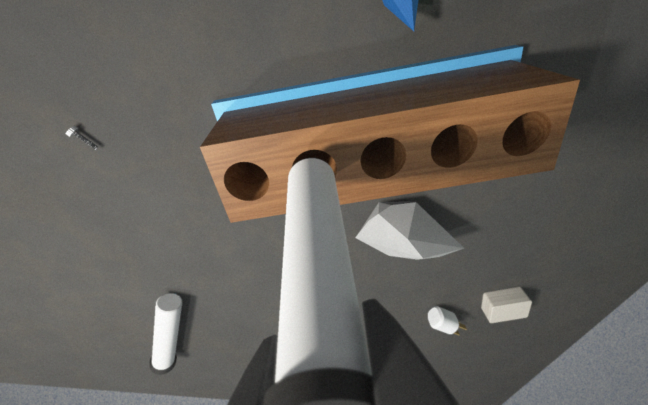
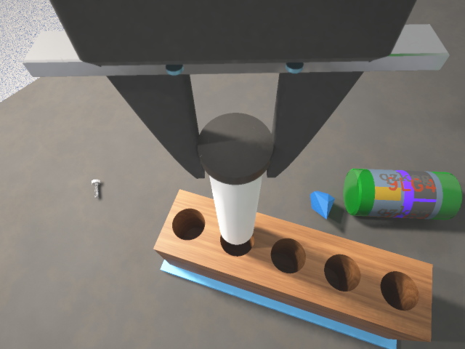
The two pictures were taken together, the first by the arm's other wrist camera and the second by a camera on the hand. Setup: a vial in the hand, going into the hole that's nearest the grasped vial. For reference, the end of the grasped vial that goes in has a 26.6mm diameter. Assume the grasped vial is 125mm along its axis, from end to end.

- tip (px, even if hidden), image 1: [311, 178]
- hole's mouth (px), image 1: [314, 170]
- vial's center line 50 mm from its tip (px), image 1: [314, 233]
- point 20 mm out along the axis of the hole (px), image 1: [315, 186]
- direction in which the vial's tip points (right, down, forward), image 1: [-0.05, -0.56, 0.82]
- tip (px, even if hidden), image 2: [236, 228]
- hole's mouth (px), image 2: [237, 239]
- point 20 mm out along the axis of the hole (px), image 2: [237, 232]
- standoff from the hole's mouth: 17.0 mm
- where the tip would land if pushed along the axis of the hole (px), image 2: [236, 234]
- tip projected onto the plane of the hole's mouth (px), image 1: [310, 165]
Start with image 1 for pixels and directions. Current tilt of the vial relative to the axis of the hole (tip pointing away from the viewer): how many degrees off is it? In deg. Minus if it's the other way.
-1
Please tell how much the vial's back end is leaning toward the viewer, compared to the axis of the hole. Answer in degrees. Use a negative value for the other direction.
-1
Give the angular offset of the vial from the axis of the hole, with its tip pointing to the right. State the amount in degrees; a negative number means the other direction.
0
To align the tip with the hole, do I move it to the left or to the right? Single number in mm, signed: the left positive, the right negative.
-1.9
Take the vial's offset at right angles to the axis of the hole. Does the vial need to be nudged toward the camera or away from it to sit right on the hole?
Away from it
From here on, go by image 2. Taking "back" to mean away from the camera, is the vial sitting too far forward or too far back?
too far back
